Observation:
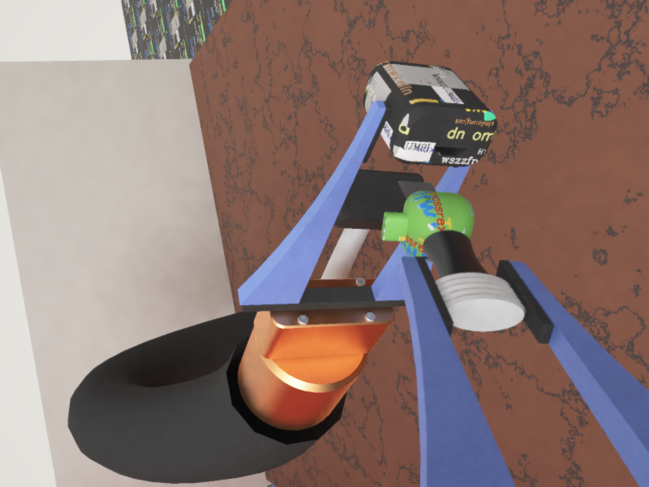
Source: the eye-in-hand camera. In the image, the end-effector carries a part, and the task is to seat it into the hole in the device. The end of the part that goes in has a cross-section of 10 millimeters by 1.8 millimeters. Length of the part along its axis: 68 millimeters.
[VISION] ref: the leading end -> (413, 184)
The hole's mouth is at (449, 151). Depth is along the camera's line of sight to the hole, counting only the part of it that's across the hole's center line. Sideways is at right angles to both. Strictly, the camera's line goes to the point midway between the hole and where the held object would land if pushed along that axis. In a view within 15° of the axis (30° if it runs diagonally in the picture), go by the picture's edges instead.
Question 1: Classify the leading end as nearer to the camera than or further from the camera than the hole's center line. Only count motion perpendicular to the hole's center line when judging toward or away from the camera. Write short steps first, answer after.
Leading end at (413, 184), hole at (449, 151)
Gap along the axis ≈ 19.6 mm
Pushed straight in, it lands at (391, 148)
Its miss has a component of 35.9 px nearer to the camera
Scale that way ≈ 2.39 px/mm
Offset = 35.9 / 2.39 = 15.0 mm
Final answer: Nearer
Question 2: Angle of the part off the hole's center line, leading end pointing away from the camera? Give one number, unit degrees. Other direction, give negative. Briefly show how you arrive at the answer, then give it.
If it were straight, the part would be seen about 43° from end-on
It's seen about 24° from end-on
Its back end leans 43 - 24 = 19° nearer to the camera, so its leading end points further from the camera
Final answer: 19
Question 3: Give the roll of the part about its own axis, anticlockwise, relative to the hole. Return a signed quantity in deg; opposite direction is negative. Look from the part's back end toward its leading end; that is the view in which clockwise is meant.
6
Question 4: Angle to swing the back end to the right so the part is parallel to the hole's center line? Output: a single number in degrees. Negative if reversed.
1
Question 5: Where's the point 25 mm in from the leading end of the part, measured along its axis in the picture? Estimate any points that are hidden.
(433, 220)
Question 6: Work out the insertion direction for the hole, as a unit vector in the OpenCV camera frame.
[-0.26, -0.64, 0.72]
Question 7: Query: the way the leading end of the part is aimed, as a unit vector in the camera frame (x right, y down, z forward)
[-0.07, -0.45, 0.89]
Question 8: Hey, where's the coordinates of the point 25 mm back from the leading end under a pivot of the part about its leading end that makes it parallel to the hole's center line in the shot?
(448, 239)
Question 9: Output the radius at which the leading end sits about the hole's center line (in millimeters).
20.8
